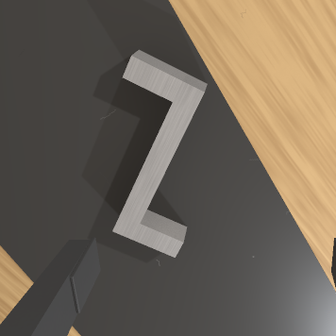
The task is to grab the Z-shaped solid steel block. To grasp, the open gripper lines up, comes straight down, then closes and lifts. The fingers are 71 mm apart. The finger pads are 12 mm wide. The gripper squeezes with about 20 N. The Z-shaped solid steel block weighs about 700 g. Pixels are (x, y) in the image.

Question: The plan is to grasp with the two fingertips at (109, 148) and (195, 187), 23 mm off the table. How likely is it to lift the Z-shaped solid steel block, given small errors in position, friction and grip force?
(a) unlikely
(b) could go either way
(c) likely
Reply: b
